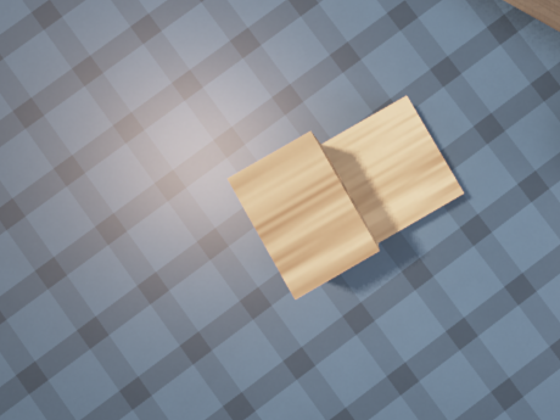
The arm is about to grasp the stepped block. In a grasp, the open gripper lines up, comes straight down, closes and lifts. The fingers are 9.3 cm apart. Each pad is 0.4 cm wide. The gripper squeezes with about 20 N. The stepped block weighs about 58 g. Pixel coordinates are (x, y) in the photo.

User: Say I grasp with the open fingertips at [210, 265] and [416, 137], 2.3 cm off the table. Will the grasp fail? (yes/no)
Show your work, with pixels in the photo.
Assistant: Way in: clear.
The fingers overlap it by 2.5 cm from their tips.
Width at the pads: 3.1 cm
Once gripped, the pads press on it head-on.
Weight: about 58 g
Center of mass: [335, 200], 1.0 cm horizontally from the middle of where it's gripped
The pads can hold that.
Answer: no
